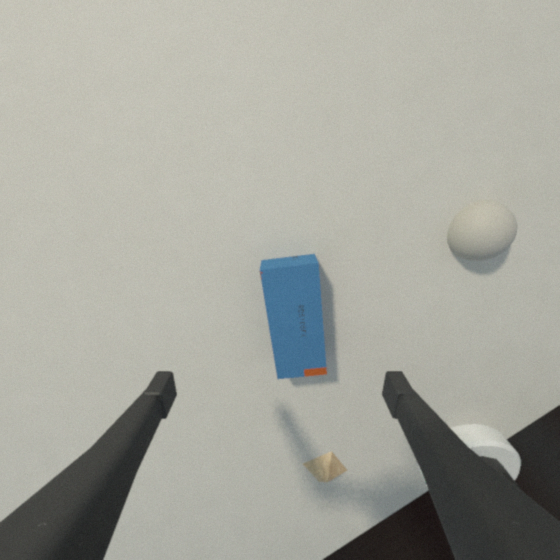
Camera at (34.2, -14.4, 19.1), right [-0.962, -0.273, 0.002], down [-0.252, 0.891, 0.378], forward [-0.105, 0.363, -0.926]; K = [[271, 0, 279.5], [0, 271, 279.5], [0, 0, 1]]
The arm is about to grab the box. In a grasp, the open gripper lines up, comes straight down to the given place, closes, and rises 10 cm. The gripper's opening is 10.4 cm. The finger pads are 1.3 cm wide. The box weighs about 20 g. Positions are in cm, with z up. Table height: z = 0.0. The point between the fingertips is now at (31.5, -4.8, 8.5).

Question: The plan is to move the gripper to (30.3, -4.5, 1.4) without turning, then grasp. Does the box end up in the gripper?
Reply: Yes.

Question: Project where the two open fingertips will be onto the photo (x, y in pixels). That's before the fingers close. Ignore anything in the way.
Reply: (223, 321) and (361, 321)

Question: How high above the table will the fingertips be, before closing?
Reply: 1.4 cm

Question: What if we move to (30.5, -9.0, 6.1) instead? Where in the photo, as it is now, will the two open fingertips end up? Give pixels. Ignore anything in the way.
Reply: (220, 295) and (417, 295)

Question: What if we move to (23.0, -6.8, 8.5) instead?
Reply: (347, 389) and (552, 388)
